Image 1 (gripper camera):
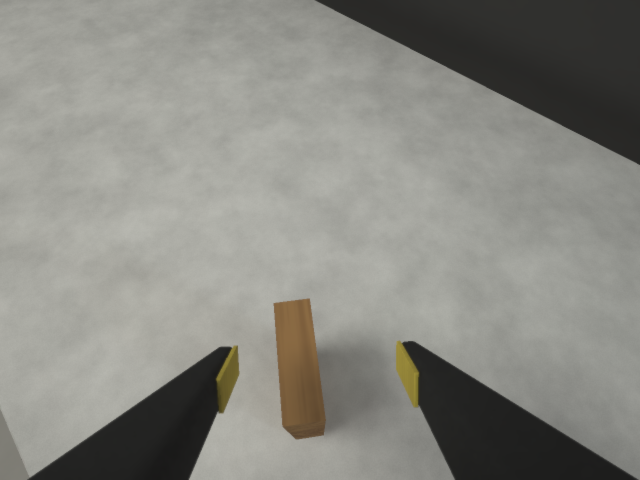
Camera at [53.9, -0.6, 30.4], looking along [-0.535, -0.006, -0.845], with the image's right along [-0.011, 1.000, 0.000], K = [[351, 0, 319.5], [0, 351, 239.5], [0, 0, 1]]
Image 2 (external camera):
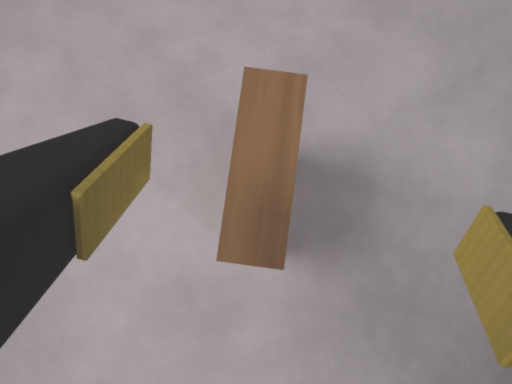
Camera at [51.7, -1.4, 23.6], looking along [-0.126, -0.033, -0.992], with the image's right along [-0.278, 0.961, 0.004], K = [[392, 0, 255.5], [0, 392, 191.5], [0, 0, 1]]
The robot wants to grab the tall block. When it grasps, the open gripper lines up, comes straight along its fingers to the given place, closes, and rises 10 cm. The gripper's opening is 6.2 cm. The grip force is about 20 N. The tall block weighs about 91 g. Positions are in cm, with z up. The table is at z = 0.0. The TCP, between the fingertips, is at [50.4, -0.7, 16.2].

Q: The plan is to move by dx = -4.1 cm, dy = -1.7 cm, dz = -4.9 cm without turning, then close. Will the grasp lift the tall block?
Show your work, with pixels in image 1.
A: Open fingertips: [235, 307] and [343, 304]
Their height above the table: 11.3 cm
Way in: clear.
The fingers overlap it by 0.8 cm from their tips.
Width at the pads: 2.1 cm
Once gripped, the pads press on it head-on.
Weight: about 91 g
Center of mass: [302, 378]
The pads can hold that.
Answer: Yes

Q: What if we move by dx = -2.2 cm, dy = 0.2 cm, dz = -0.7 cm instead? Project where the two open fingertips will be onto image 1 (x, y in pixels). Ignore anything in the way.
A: [252, 312] and [391, 308]
